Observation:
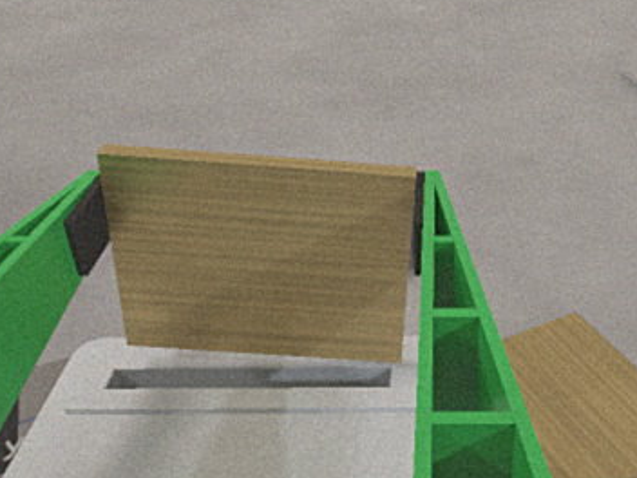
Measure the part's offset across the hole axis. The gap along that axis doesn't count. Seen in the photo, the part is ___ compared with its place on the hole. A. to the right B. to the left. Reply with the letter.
A

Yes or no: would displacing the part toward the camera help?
Yes

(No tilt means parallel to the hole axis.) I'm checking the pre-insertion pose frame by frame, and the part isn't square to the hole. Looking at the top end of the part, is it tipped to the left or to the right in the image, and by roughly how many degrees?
To the right, about 5°

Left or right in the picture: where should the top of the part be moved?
Left

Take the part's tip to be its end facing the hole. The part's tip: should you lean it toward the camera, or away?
toward

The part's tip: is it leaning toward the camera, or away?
away
